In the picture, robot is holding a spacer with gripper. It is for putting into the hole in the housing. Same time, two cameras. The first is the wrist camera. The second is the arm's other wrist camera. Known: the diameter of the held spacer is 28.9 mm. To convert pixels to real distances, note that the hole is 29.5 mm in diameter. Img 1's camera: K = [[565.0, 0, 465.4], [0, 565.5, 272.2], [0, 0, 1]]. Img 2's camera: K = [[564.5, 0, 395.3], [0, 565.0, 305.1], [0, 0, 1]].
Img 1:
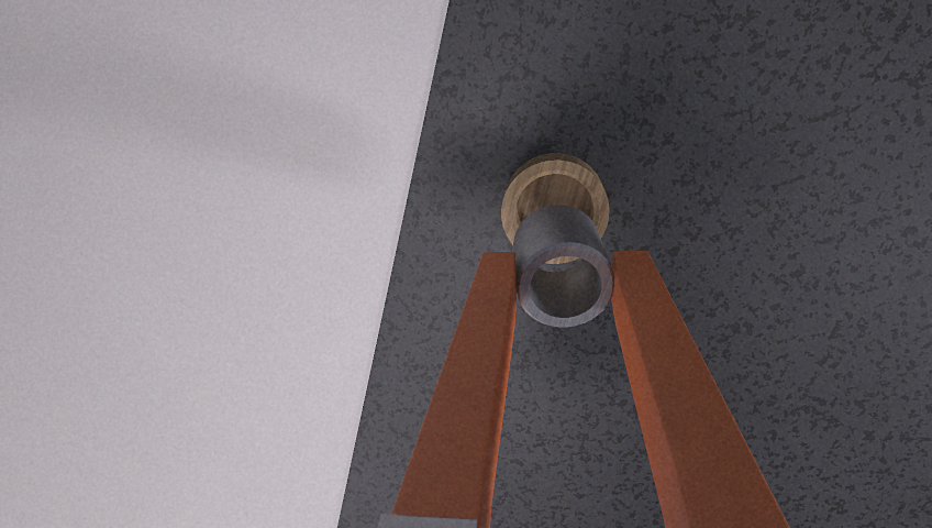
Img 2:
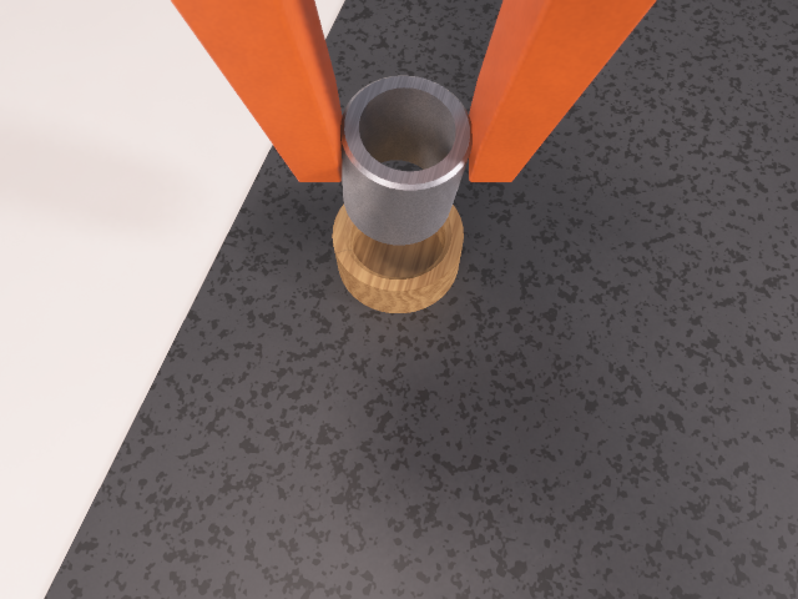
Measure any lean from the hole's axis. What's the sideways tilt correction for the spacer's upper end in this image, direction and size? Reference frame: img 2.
Left, 4°
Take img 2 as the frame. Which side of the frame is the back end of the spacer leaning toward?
Right
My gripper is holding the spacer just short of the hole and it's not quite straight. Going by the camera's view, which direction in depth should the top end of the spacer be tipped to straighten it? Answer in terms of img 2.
Away from the camera
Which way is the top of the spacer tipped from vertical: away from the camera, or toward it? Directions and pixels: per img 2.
toward
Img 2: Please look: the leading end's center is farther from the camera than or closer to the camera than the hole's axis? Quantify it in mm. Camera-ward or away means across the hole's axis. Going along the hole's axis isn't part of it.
closer, 4.2 mm
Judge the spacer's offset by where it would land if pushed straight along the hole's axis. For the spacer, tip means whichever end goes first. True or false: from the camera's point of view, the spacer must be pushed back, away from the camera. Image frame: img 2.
True
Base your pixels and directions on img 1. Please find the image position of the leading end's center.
(556, 244)
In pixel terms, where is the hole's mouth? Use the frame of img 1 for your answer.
(554, 213)
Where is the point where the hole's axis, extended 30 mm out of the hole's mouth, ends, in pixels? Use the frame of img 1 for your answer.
(556, 237)
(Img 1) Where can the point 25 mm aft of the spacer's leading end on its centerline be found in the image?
(564, 280)
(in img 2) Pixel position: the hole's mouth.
(397, 232)
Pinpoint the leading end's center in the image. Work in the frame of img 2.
(397, 194)
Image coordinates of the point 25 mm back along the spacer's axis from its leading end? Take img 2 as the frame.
(406, 139)
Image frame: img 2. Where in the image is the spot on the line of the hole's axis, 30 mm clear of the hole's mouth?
(397, 169)
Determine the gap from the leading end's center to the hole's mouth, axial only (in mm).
24.7 mm
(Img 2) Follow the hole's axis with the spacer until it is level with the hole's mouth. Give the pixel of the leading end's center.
(398, 243)
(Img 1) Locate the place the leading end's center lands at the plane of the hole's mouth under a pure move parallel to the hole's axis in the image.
(554, 224)
